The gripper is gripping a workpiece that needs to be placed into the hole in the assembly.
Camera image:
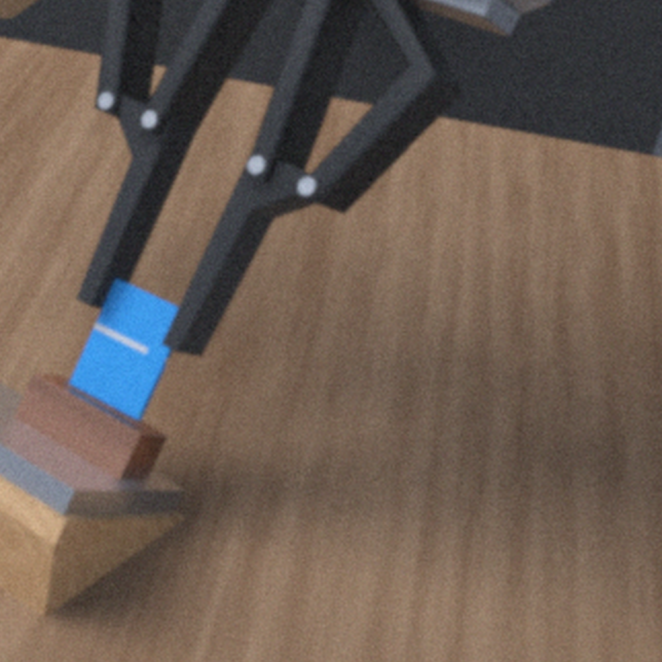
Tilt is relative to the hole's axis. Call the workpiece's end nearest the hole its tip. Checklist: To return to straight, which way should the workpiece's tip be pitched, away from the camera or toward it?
The tip should be pitched 3° away from the camera.
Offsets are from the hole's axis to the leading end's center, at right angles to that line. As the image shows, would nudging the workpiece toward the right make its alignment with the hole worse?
Yes
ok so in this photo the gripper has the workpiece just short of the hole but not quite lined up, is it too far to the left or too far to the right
too far to the right
